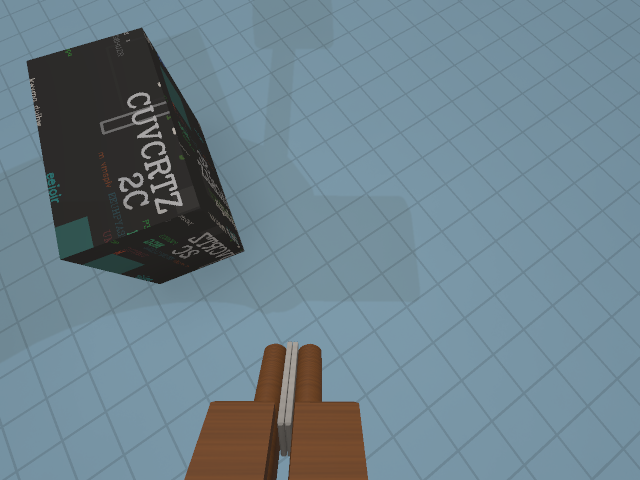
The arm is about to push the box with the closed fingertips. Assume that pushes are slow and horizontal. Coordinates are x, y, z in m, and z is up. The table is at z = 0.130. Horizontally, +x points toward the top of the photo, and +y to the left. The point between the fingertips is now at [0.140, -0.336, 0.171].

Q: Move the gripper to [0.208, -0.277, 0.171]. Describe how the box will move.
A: It slides along with almost no turn.
